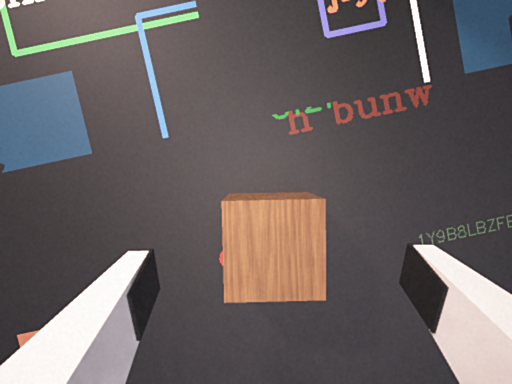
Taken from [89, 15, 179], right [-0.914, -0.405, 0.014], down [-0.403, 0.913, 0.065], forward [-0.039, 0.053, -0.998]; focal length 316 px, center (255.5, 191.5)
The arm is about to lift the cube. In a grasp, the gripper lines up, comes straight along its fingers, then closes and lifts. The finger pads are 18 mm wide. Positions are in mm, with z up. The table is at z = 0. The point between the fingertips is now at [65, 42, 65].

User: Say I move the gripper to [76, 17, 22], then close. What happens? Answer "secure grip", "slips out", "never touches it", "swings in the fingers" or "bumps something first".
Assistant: secure grip
